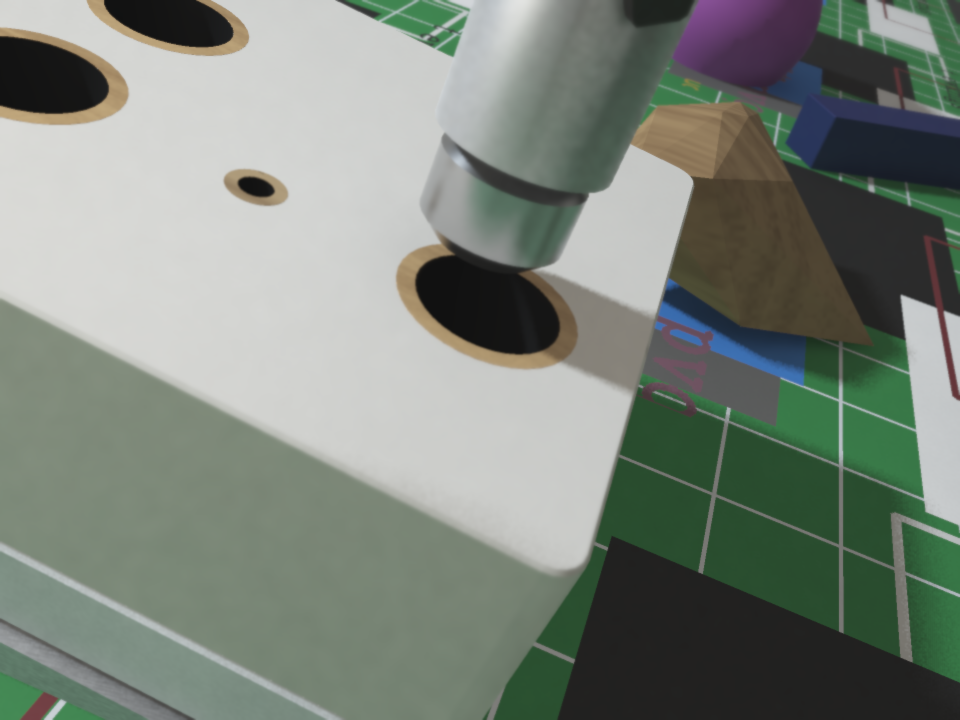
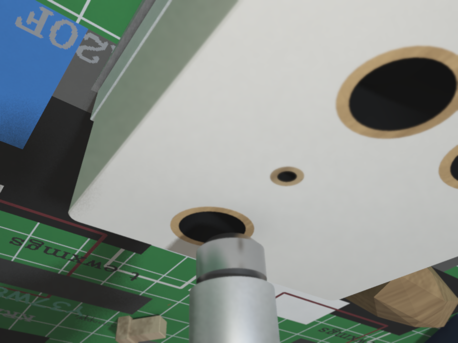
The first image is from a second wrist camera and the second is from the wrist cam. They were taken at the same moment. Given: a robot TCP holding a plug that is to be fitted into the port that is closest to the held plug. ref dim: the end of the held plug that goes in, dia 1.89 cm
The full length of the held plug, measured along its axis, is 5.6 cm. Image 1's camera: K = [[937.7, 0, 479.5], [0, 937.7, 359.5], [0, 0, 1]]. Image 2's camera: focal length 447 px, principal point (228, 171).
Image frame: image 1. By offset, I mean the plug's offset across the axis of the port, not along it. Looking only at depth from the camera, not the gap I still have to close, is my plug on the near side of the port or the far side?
It's on the far side.
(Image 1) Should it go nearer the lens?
Yes
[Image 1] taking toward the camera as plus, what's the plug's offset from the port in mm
-4.1 mm
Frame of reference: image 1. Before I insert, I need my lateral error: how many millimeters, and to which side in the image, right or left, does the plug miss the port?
3.5 mm, left
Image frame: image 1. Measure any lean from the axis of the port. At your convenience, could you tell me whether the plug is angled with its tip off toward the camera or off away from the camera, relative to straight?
Toward
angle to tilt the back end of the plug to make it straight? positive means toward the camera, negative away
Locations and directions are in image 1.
+4°
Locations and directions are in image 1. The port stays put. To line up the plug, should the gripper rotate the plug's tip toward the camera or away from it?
Rotate the tip 4° away from the camera.
